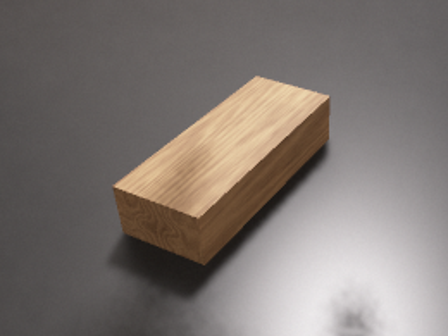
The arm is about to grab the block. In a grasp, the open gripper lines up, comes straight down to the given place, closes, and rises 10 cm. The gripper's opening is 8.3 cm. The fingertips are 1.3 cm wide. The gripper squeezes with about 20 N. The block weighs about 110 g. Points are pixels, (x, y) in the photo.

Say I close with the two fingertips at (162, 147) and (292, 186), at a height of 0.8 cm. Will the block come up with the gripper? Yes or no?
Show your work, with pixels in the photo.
Way in: clear.
The fingers overlap it by 2.1 cm from their tips.
Width at the pads: 4.9 cm
Once gripped, the pads press on it head-on.
Weight: about 110 g
Center of mass: (233, 159), 0.1 cm horizontally from the middle of where it's gripped
The pads can hold that.
Answer: Yes
